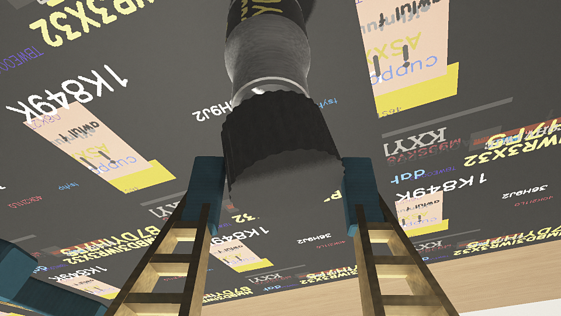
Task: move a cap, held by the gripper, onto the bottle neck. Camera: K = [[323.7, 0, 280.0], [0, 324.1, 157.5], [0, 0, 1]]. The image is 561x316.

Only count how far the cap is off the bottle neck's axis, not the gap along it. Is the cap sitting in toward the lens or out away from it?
in
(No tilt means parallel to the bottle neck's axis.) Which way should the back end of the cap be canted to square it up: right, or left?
It should be canted left.
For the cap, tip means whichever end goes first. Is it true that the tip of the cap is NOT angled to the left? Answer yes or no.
no
